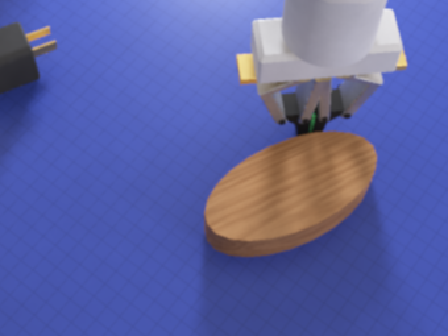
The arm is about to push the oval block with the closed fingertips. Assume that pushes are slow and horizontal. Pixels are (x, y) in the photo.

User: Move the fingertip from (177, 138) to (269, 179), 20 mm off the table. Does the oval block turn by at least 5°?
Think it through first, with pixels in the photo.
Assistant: In the photo, it goes mostly right.
The center of mass is at (290, 193). Projected to the push's height, it's at (291, 188).
The push's line passes through the center of mass.
Pushing right, through the center of mass, slides it with almost no turn.
Answer: No.
